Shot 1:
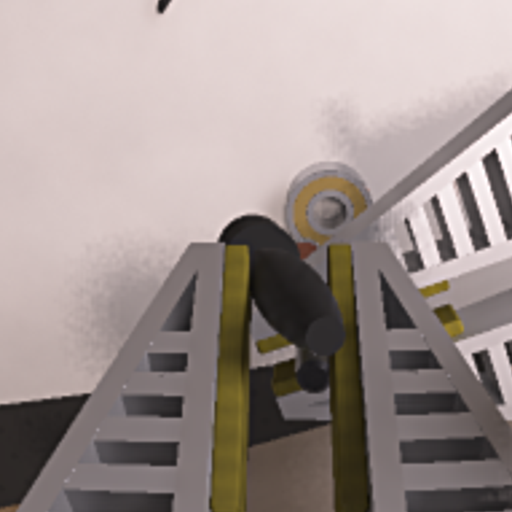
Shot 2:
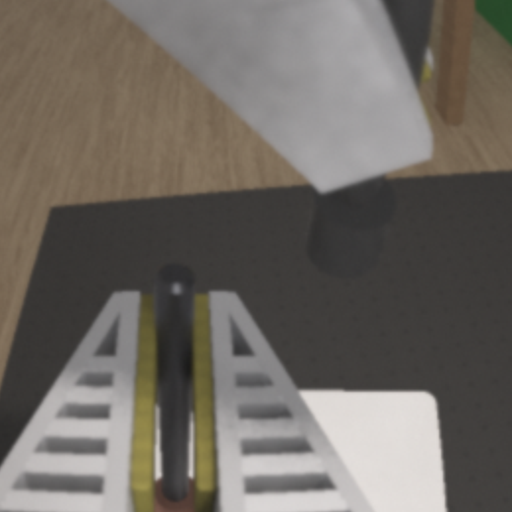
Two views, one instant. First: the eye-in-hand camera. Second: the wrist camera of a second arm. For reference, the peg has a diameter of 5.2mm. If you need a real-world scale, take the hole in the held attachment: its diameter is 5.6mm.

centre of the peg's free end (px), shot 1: (314, 378)
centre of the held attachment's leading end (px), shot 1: (251, 249)
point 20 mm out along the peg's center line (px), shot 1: (319, 432)
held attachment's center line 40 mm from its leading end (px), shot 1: (315, 324)
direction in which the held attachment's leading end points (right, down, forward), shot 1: [-0.19, -0.08, 0.98]
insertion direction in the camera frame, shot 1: [-0.01, -0.10, 1.00]
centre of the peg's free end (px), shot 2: (174, 273)
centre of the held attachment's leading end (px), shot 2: (343, 248)
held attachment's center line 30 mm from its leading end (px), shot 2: (388, 45)
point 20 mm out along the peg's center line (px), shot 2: (173, 132)
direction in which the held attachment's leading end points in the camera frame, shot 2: [0.05, 0.62, 0.79]
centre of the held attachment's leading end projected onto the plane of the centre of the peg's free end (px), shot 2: (339, 263)
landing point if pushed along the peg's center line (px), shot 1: (252, 245)

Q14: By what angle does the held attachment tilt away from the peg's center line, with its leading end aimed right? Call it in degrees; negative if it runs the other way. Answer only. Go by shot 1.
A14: -11

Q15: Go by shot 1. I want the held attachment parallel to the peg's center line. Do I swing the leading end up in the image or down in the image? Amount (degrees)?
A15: up, 1 deg

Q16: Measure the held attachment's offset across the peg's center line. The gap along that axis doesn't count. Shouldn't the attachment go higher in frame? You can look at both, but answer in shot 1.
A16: No

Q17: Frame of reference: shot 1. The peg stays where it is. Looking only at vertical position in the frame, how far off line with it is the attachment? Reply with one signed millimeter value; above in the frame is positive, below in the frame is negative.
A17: +18.9 mm
